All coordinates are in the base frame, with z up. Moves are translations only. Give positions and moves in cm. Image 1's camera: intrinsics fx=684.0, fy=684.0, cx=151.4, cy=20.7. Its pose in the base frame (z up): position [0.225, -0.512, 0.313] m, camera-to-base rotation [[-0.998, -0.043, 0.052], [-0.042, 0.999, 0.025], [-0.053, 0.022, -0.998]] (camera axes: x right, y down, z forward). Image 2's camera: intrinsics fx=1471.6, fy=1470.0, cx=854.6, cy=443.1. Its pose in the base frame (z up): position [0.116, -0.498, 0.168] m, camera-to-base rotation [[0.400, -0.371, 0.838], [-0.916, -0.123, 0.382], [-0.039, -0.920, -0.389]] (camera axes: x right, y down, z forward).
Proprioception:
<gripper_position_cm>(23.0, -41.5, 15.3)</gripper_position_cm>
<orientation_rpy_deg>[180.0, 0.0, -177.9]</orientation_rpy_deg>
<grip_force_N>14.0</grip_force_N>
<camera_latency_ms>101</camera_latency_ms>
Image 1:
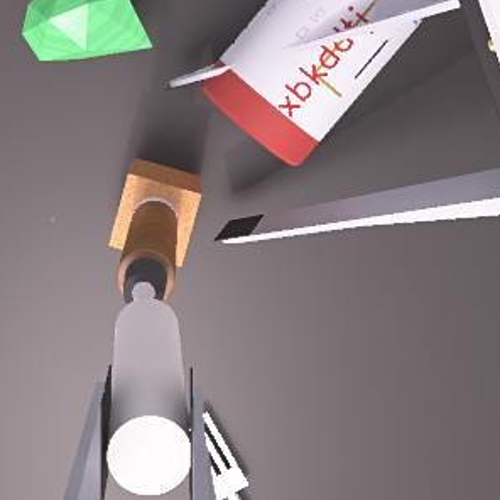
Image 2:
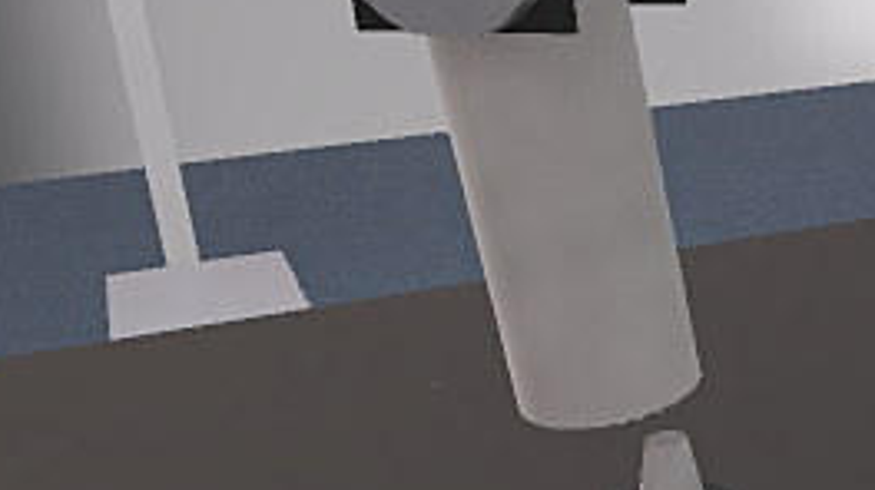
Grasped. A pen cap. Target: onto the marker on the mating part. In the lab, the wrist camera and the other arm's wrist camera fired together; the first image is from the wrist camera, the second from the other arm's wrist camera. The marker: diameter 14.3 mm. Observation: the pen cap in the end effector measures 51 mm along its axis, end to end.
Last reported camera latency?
101 ms

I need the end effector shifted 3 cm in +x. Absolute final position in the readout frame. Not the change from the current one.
(26.0, -41.5, 15.3)
